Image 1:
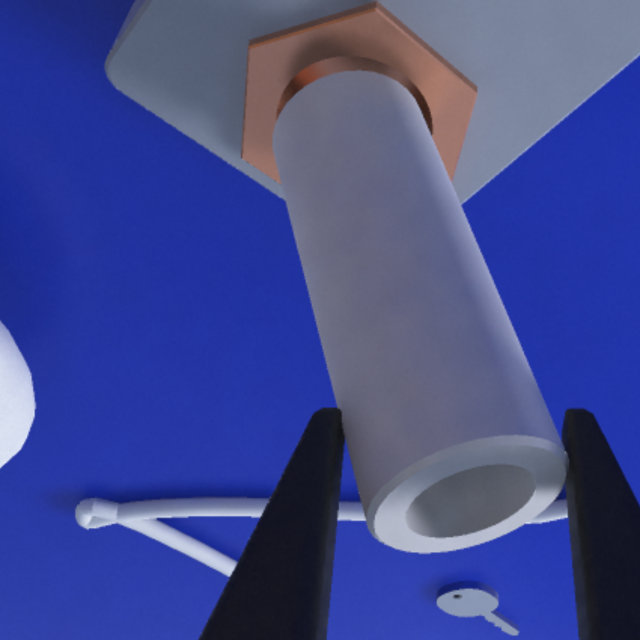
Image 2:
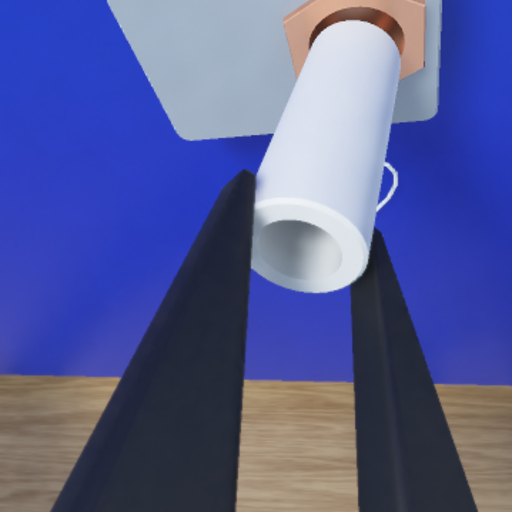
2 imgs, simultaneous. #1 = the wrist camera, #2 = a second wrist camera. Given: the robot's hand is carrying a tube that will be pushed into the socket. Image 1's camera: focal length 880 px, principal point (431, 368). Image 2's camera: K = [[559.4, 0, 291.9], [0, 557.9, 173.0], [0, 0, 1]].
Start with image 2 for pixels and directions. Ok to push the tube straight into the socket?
Not yet. Swing the tube's back end 9° right and 14° away from the camera, pivoting on its tip. Move the tube 0.9 mm right and 1.7 mm towards the camera. Then guide it straight in.
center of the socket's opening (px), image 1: (354, 128)
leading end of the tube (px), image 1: (348, 138)
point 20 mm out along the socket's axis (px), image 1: (346, 191)
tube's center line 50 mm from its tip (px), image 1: (414, 332)
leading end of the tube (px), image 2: (354, 63)
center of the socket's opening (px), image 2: (356, 46)
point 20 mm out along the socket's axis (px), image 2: (358, 90)
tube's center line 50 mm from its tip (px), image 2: (325, 159)
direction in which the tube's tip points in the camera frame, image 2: [0.23, -0.64, 0.74]
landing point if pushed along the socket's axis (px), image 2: (353, 50)
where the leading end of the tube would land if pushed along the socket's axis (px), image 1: (351, 120)
